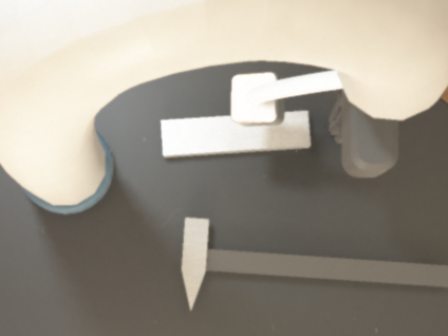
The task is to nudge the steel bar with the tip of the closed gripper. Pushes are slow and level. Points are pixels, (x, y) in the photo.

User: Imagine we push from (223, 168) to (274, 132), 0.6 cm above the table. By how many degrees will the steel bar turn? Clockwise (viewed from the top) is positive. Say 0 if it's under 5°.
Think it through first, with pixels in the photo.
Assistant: In the photo, it goes mostly right.
The center of mass is at (235, 134).
The push's line passes below the center of mass.
Pushing right, below the center of mass, turns it counterclockwise.
Answer: -11
